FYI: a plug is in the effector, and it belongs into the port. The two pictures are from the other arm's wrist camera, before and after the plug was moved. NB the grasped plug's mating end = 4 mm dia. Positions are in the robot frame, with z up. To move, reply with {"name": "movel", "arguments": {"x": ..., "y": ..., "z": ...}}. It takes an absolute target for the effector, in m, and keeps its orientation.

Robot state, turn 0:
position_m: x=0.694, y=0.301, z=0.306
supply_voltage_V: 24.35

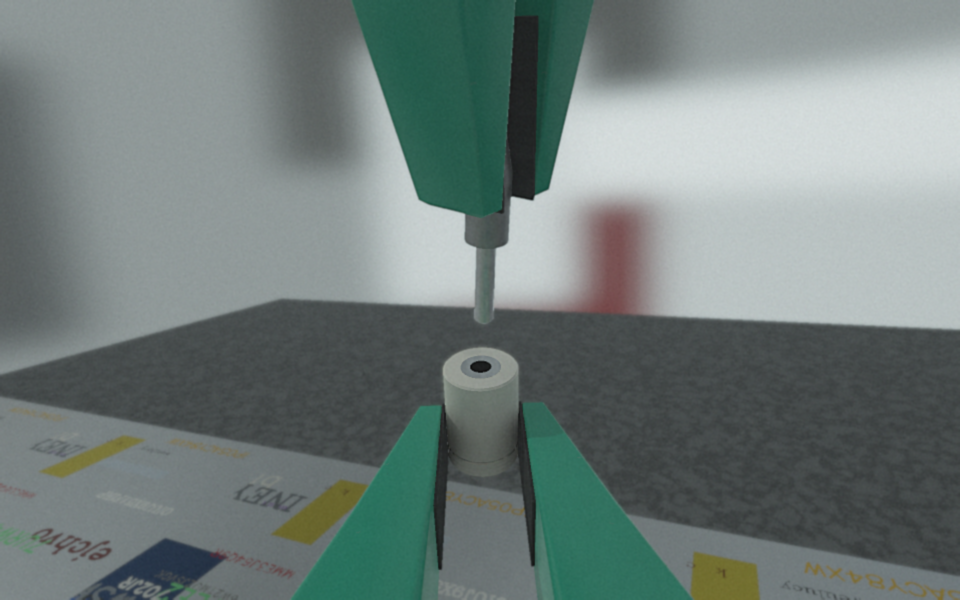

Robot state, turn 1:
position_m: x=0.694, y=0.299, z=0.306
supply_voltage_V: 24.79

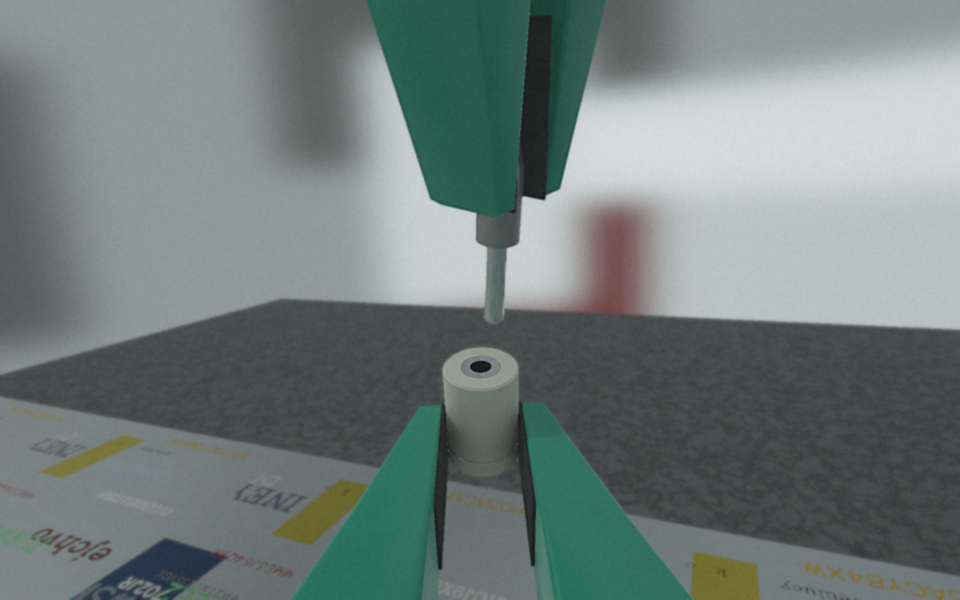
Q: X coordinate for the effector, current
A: 0.694 m
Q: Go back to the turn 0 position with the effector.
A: {"name": "movel", "arguments": {"x": 0.694, "y": 0.301, "z": 0.306}}
